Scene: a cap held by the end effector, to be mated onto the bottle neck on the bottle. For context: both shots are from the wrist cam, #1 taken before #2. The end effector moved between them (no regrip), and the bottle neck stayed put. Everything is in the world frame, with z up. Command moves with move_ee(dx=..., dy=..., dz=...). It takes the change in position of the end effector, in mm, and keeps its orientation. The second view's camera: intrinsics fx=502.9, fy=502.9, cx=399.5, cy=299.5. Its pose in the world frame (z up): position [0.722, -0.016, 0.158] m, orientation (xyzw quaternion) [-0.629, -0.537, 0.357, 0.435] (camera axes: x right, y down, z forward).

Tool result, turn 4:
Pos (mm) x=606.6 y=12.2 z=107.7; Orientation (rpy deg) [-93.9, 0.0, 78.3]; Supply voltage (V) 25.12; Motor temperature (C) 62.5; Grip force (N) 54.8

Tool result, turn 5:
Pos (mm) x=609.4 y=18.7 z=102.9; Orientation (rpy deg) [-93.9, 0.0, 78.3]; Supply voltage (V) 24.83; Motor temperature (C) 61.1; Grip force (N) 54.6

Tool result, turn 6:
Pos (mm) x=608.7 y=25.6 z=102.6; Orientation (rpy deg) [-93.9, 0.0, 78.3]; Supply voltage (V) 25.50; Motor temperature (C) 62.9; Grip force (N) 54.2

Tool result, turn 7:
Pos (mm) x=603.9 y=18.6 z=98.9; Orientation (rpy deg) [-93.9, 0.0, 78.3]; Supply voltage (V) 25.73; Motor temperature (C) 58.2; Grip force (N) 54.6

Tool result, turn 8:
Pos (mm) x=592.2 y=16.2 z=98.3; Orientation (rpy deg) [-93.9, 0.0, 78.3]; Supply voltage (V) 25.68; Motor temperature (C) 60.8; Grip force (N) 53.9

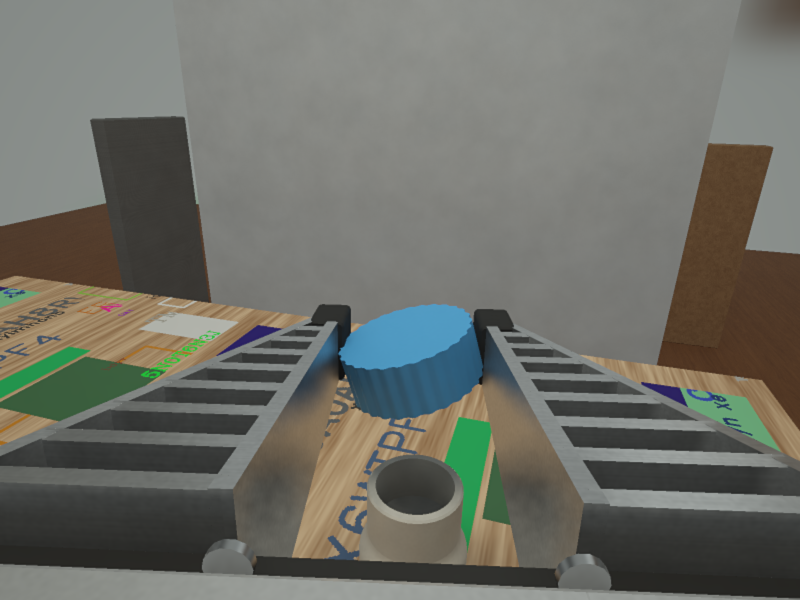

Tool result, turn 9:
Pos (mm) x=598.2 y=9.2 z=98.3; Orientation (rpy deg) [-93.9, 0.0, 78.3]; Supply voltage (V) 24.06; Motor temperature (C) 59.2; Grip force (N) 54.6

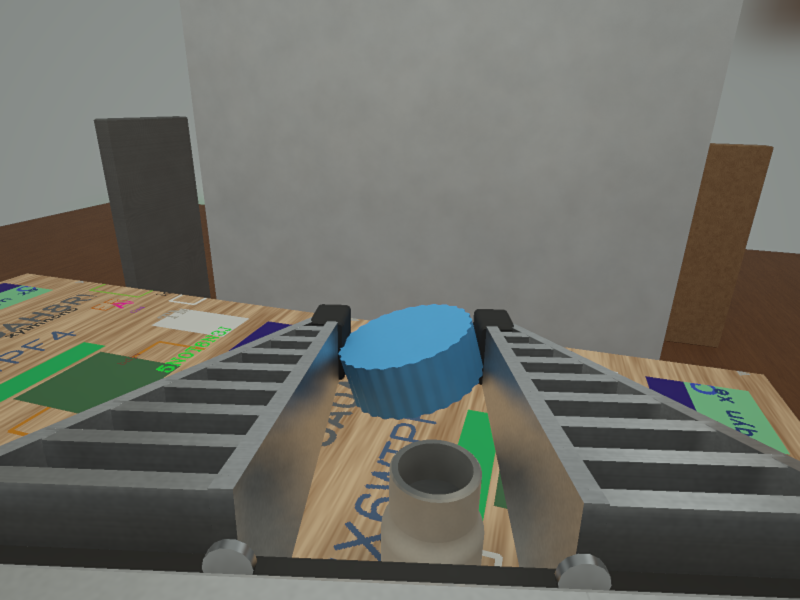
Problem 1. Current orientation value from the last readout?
[-93.9, 0.0, 78.3]
